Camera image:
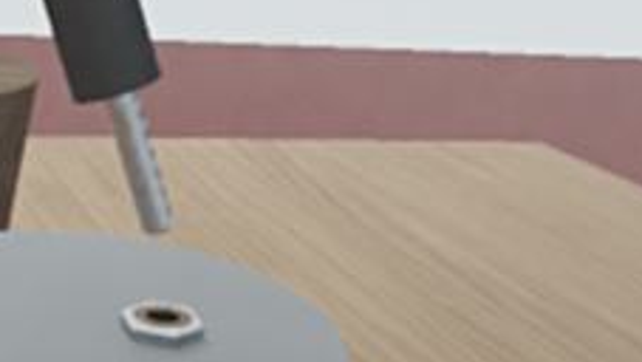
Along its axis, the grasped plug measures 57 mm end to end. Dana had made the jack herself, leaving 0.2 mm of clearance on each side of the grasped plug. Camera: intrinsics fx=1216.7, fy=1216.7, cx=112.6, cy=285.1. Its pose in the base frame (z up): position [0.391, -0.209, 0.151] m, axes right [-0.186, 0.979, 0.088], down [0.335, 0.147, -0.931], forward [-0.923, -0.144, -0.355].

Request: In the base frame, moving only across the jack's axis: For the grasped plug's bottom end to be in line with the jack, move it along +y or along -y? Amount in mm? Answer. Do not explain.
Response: +y, 1.4 mm
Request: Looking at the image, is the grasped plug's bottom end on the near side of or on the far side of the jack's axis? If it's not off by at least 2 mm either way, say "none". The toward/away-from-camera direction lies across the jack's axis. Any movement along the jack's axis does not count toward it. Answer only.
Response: none
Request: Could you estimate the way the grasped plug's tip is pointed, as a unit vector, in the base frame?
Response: [-0.06, 0.36, -0.93]
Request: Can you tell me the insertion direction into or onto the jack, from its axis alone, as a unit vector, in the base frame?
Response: [0.00, 0.00, -1.00]
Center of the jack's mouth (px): [162, 316]
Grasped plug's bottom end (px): [160, 230]
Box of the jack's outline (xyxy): [144, 309, 180, 323]
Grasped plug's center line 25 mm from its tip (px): [99, 28]
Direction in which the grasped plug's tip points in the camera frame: [0.29, 0.90, 0.33]
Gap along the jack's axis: 11.1 mm
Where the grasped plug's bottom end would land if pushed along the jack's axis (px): [150, 315]
